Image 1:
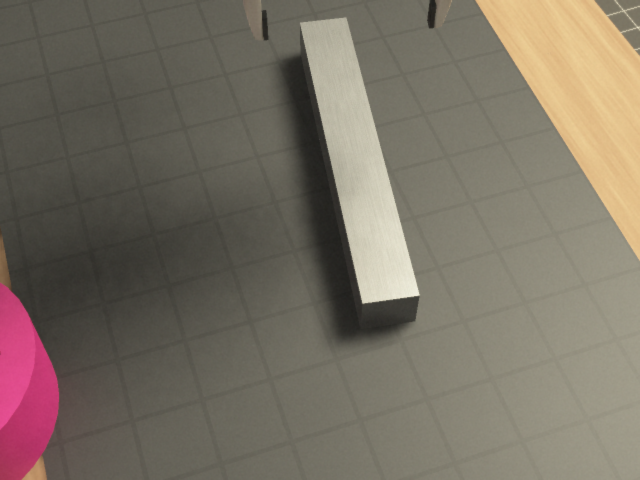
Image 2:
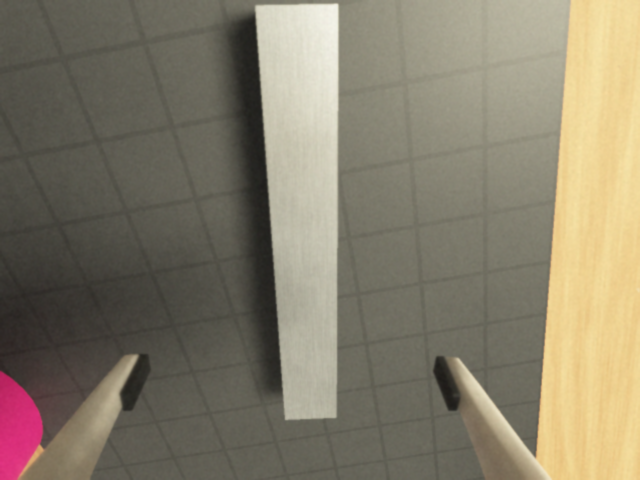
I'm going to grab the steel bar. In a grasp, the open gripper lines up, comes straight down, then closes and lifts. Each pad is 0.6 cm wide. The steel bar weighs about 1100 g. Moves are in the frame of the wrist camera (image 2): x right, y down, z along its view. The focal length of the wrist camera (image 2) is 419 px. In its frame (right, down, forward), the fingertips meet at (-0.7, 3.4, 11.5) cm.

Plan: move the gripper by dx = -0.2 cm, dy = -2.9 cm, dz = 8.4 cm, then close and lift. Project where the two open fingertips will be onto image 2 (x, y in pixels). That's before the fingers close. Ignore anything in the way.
(217, 247) and (382, 251)

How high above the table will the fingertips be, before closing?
1.2 cm

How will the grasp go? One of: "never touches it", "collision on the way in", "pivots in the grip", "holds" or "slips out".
holds

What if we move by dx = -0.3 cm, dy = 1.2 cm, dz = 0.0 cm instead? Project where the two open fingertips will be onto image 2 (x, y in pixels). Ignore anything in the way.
(140, 405) and (424, 406)

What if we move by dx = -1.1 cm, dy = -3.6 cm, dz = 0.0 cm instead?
(111, 228) and (396, 235)

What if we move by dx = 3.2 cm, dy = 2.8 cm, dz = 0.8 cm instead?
(271, 451) and (533, 450)

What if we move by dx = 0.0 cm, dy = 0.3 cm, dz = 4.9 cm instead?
(201, 333) and (400, 335)

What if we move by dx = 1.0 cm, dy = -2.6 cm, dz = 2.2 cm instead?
(208, 260) and (445, 265)

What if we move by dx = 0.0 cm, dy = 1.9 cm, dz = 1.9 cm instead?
(175, 402) and (417, 402)

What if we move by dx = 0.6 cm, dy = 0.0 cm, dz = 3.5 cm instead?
(207, 332) and (425, 335)

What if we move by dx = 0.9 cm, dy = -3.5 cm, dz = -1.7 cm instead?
(158, 231) and (488, 238)
